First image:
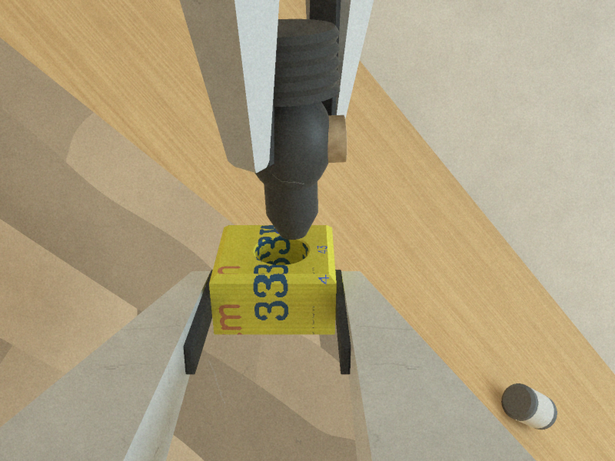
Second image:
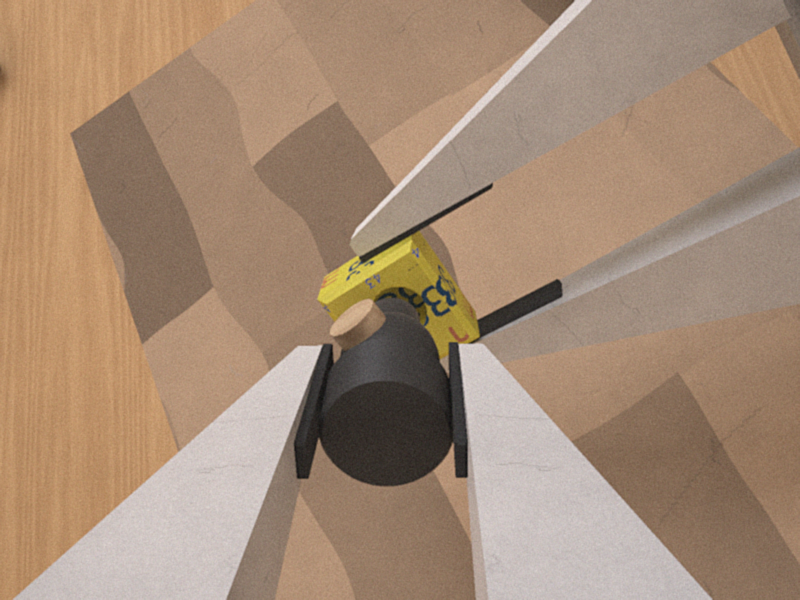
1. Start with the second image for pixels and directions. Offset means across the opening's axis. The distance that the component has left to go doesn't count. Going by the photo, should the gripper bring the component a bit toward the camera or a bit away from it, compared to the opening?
A bit away from the camera, 2.5 mm.
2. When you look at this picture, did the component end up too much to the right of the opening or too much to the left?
left
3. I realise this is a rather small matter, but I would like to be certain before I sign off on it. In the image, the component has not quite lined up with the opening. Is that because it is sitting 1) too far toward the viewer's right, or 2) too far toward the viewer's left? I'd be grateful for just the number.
2
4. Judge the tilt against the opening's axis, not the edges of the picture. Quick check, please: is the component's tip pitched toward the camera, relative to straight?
Yes
